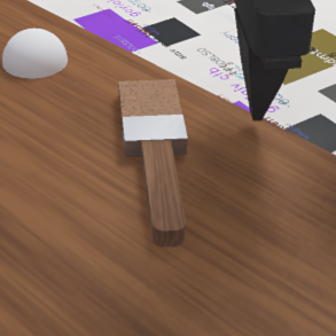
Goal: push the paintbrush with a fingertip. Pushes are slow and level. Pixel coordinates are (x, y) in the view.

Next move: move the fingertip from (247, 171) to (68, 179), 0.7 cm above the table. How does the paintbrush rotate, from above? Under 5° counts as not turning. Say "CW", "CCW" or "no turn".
CW
